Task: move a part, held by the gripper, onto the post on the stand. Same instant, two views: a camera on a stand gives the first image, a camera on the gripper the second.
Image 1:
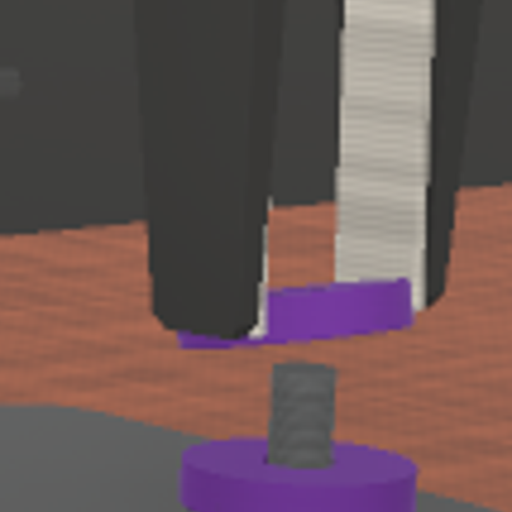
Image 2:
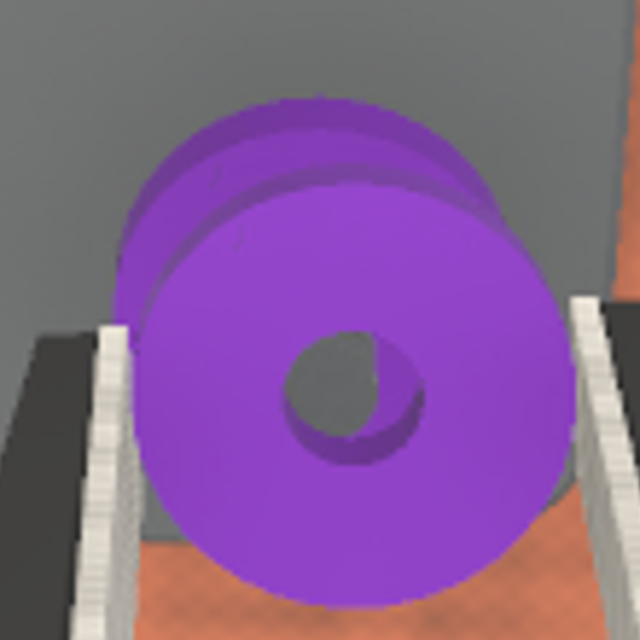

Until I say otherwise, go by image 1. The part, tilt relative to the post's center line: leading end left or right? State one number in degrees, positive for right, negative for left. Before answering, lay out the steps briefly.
Leading end at [296, 337]
10 mm back along its center line: [288, 253]
If it were straight, that would be at [301, 254]
The difference has a component of 13.0 px left
At about 8.43 px/mm, that's 13.0 / 8.43 = 1.5 mm
Its rear end leans asin(1.5 / 10) = 9° that way, so its leading end points right
So: 9
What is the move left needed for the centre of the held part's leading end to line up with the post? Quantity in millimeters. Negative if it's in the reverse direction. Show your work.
Leading end at [296, 337], post at [304, 368]
Gap along the axis ≈ 3.0 mm
Pushed straight on, it lands at [295, 362]
Its miss has a component of 9.5 px left
Scale that way ≈ 8.43 px/mm
Offset = 9.5 / 8.43 = 1.1 mm
So: -1.1
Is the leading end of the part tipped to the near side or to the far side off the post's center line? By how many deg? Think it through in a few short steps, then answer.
If it were straight, the part would be seen about 80° from end-on
It's seen about 88° from end-on
Its rear end leans 88 - 80 = 8° to the far side, so its leading end points to the near side
So: 8° to the near side
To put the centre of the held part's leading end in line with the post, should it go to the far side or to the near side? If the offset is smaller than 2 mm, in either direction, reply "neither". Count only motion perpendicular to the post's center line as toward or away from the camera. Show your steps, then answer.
Image 1: leading end at [296, 337], post at [304, 368]
Image 2: leading end at [350, 372], post at [319, 393]
Let g be the gap along the axis, d the offset away from image 1's camera, and s the offset to the right in image 1
s ≈ -1.1 mm
In image 1 it looks 3.6 mm out along the axis: 0.98 g + 0.18 d = 3.6
In image 2 it looks 2.1 mm across the axis (right is positive): 0.77 d + 0.64 s = 2.1
Solving: g = 3.0 mm, d = 3.6 mm
So: Near side
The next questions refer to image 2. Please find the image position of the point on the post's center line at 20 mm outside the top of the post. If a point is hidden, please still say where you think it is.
[327, 558]
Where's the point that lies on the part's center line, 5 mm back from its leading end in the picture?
[352, 396]
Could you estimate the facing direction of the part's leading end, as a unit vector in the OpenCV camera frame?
[0.05, -0.20, 0.98]
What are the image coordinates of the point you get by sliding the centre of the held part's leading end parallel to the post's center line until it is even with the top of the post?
[349, 350]
